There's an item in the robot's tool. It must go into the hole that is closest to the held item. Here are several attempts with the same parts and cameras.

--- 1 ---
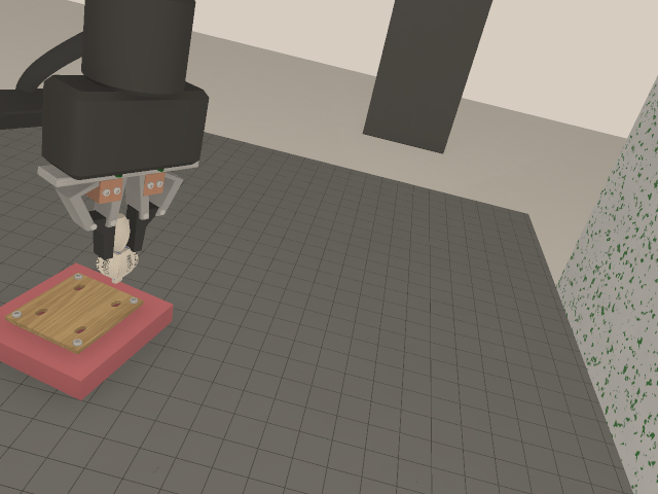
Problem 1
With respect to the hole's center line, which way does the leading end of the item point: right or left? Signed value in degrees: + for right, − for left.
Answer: 0

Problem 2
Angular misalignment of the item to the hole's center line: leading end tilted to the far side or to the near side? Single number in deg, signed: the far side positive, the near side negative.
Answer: 0

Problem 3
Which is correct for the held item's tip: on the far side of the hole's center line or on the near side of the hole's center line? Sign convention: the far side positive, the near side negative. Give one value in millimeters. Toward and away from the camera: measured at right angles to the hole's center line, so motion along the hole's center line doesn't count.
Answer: 0
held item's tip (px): [117, 280]
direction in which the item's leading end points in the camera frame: [-0.21, 0.85, 0.48]

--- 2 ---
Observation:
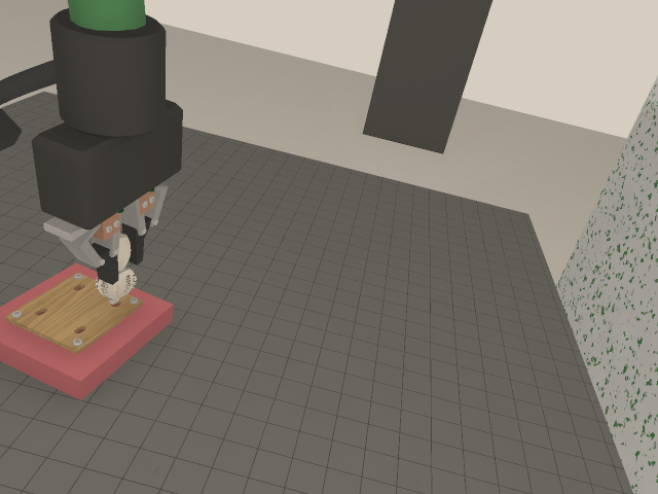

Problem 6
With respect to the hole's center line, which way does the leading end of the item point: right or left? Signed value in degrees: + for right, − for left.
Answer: -4

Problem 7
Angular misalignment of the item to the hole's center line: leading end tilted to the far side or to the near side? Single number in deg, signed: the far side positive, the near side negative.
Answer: -7

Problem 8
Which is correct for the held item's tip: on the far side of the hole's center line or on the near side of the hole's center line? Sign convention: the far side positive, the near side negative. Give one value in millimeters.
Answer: -1
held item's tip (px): [114, 301]
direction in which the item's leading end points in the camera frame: [-0.24, 0.90, 0.35]

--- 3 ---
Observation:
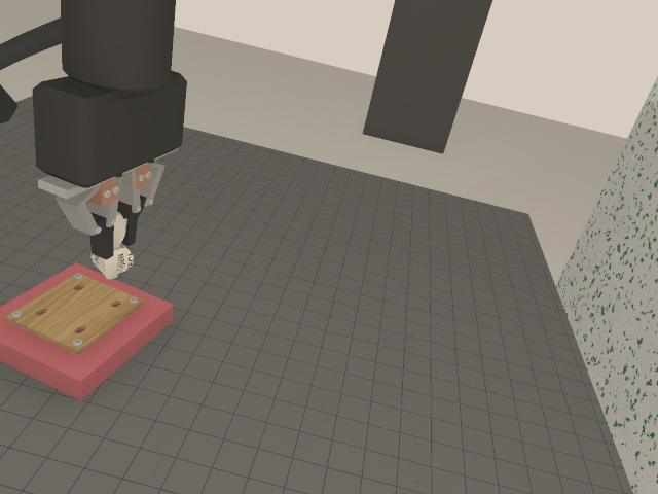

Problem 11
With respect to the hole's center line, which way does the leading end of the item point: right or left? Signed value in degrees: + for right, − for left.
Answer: -1

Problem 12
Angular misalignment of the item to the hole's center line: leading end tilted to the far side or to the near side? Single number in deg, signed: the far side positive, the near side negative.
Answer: 4

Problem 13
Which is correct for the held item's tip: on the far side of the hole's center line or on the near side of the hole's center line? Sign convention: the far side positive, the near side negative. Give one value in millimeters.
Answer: -1
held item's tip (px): [111, 276]
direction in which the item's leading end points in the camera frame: [-0.23, 0.81, 0.53]

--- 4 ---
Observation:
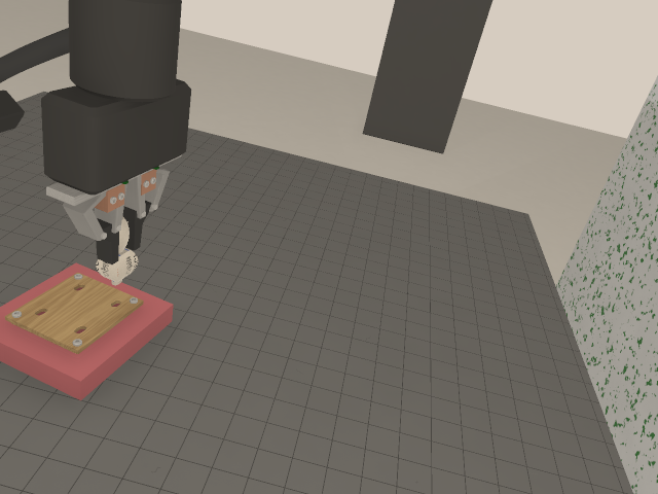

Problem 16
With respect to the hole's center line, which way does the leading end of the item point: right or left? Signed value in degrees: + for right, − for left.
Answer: 0

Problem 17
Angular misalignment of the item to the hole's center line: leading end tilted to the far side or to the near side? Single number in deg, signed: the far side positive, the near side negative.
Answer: 0

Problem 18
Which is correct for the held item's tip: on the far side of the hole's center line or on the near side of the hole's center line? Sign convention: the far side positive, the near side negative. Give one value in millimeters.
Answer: 0
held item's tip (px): [116, 282]
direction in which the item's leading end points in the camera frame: [-0.20, 0.85, 0.49]

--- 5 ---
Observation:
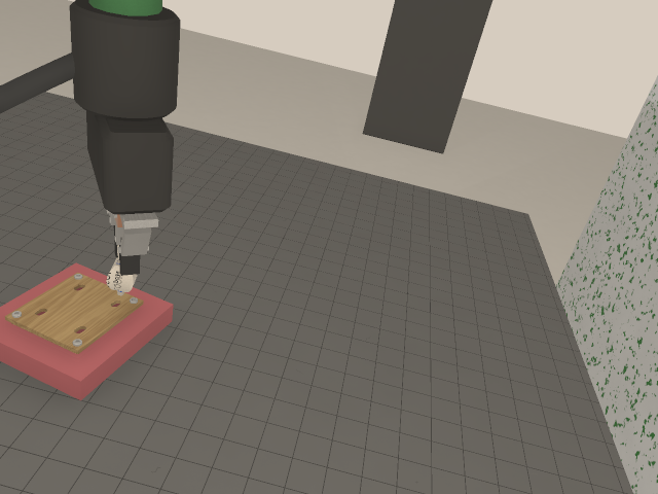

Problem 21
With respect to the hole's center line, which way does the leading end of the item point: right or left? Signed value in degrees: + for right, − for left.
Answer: -5

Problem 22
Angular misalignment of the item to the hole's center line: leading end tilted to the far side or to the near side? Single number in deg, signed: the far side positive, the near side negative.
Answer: -1

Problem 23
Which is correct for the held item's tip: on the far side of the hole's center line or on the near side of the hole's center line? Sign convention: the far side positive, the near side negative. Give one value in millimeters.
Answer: 4
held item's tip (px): [120, 292]
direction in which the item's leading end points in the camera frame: [-0.28, 0.85, 0.45]
